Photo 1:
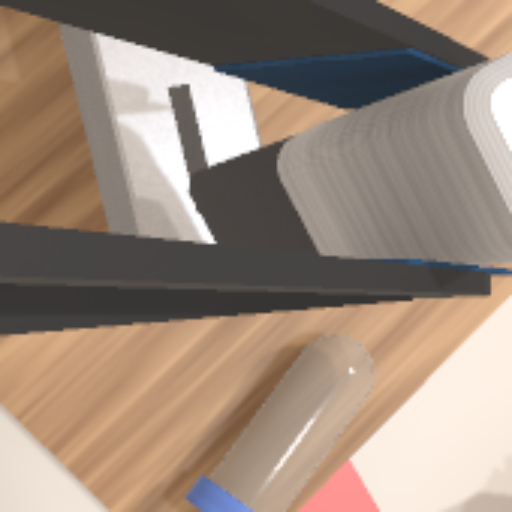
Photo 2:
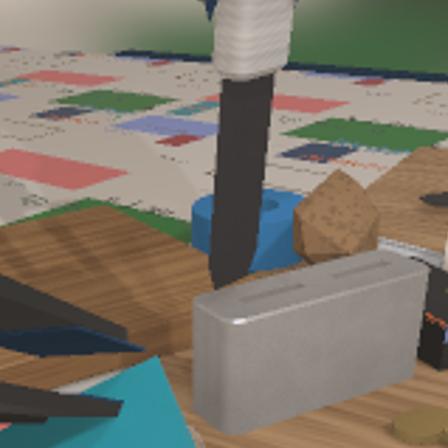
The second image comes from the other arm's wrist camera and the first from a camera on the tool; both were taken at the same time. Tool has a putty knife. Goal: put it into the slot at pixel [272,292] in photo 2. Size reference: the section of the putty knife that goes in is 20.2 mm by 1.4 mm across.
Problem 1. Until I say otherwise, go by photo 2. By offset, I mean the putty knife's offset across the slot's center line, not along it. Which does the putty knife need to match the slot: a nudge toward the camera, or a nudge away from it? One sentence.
It needs a nudge away from the camera.
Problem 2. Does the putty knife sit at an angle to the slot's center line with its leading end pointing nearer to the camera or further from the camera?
Further
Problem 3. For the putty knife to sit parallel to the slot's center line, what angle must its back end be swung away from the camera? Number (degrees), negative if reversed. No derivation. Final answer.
4.6
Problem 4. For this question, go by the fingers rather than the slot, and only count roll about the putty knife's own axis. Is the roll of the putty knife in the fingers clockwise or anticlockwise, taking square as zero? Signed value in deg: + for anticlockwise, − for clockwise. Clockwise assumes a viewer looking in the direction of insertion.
29.8
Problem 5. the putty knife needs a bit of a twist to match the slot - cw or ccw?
cw
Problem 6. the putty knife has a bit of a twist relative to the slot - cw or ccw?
ccw
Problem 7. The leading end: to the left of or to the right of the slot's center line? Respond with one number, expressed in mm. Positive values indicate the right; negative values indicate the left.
-12.4
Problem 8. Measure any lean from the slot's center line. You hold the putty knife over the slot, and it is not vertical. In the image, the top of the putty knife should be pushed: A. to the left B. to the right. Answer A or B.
A
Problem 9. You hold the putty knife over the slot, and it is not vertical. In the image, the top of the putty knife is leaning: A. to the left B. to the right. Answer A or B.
B
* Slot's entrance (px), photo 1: [193, 149]
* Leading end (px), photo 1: [210, 229]
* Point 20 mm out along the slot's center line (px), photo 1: [215, 137]
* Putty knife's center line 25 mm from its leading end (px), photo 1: [256, 218]
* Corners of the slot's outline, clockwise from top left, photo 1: [167, 87], [188, 83], [218, 209], [197, 214]
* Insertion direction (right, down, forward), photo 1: [-0.35, -0.03, 0.94]
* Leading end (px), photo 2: [230, 282]
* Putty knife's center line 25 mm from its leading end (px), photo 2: [238, 201]
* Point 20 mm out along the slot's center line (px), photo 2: [275, 228]
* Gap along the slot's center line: 5.9 mm
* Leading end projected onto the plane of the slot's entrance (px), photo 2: [230, 301]
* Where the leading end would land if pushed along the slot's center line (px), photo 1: [204, 230]
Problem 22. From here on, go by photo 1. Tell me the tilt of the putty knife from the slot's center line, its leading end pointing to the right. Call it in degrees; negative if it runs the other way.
-5.5
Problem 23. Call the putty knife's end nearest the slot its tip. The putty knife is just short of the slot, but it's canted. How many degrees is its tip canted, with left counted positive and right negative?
+5.5°
